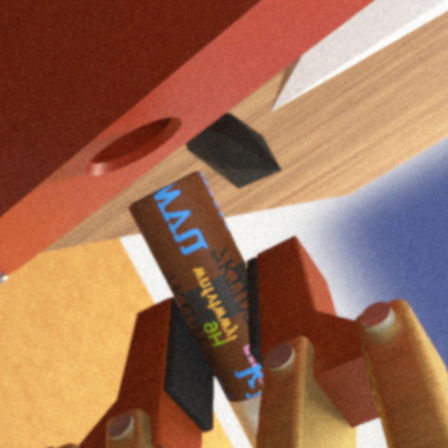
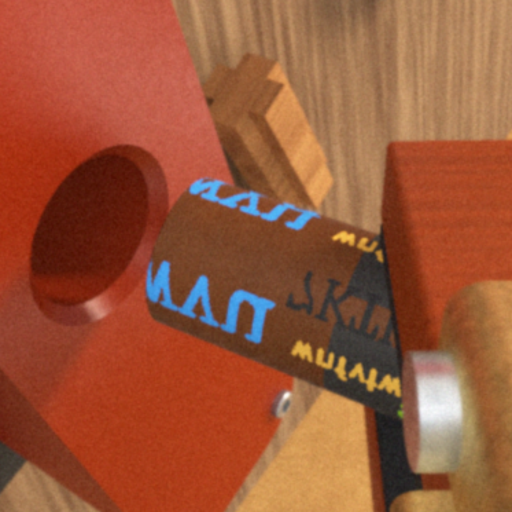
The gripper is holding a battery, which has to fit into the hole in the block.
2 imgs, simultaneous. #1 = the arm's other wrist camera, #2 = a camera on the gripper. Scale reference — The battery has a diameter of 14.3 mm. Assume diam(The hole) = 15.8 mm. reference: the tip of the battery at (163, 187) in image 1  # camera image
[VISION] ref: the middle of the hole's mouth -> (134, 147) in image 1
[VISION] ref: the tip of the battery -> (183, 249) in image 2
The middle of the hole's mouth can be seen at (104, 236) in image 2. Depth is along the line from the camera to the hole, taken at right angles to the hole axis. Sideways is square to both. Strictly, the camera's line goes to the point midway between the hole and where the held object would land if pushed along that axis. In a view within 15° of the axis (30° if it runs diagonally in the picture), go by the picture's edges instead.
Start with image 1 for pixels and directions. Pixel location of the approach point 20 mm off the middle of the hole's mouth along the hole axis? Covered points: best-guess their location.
(190, 249)
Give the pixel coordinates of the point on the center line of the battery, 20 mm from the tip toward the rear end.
(214, 289)
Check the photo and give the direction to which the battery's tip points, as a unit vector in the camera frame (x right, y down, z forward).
[-0.44, -0.88, -0.19]
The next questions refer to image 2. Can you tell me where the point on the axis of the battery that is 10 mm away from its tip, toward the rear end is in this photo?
(279, 284)
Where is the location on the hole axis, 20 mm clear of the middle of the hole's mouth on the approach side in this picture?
(271, 317)
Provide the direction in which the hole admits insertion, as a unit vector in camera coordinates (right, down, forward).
[-0.81, -0.30, 0.50]
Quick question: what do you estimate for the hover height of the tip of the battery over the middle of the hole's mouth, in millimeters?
8.0
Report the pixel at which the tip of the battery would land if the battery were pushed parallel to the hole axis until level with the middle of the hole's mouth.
(122, 220)
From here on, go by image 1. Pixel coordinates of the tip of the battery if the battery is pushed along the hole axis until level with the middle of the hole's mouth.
(141, 147)
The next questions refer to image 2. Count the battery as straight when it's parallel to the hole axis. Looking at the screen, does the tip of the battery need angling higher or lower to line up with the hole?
Higher
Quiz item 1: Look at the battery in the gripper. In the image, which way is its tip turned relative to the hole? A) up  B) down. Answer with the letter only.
B
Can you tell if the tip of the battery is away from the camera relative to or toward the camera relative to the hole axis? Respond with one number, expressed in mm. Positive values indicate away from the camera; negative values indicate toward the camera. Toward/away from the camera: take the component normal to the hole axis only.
1.4
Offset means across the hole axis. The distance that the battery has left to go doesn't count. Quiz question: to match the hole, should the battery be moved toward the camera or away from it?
Toward it
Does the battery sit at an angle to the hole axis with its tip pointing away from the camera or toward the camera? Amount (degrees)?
10° toward
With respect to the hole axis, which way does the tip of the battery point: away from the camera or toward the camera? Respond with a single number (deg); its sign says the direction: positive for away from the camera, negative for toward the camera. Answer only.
-10
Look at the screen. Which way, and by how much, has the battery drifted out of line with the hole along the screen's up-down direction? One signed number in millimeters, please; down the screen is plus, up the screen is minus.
-2.1 mm
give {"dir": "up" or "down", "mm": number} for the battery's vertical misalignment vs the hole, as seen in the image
{"dir": "up", "mm": 2.1}
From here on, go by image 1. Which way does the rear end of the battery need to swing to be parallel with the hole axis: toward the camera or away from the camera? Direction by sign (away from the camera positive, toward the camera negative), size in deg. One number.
-11
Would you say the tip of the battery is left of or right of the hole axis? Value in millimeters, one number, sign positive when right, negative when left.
1.0
